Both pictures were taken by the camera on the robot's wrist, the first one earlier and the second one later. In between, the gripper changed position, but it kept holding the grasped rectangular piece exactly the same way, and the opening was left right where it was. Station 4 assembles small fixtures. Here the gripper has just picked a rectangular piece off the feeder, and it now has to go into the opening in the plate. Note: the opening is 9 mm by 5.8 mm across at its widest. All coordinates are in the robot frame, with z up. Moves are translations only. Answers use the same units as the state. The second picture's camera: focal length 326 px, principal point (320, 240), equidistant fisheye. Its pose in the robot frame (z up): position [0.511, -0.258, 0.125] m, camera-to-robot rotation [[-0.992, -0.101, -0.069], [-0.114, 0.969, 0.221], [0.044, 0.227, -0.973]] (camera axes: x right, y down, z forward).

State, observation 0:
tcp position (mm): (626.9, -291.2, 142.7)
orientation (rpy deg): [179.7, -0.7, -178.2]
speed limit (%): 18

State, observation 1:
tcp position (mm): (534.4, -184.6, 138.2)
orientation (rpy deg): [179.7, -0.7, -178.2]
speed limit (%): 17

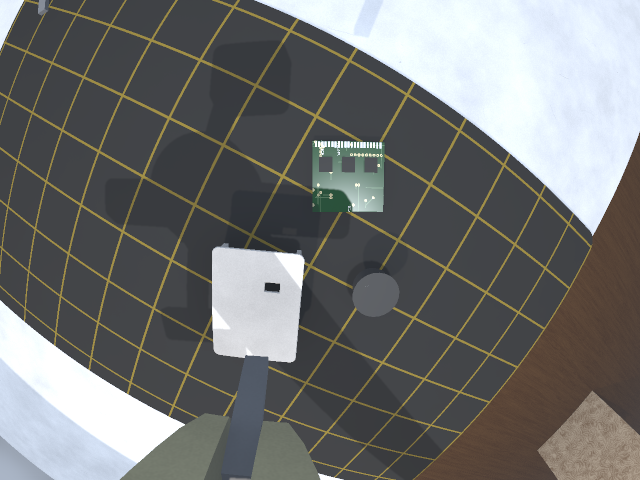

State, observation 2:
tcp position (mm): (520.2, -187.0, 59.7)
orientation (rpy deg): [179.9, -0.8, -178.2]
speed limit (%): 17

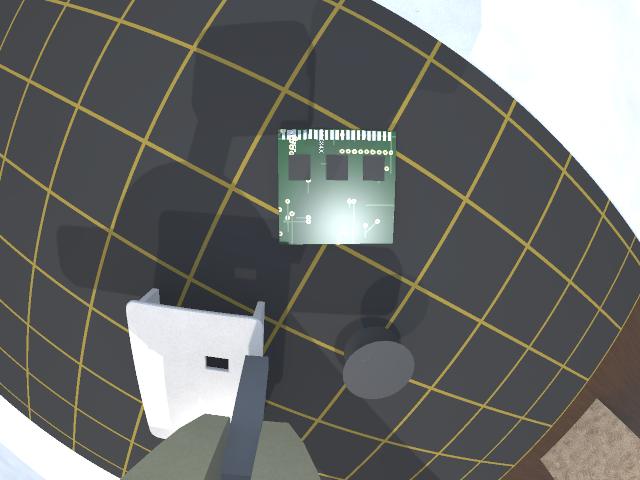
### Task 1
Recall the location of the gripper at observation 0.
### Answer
(626.9, -291.2, 142.7)
